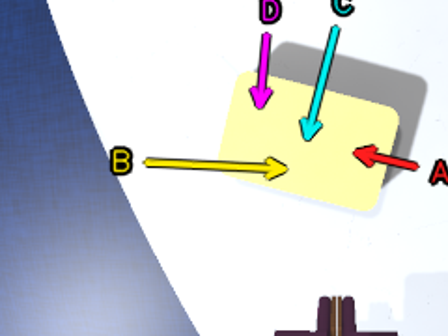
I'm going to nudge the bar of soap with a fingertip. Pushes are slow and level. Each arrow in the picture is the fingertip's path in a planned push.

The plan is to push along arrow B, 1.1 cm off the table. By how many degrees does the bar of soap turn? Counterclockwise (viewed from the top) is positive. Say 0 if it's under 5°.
14
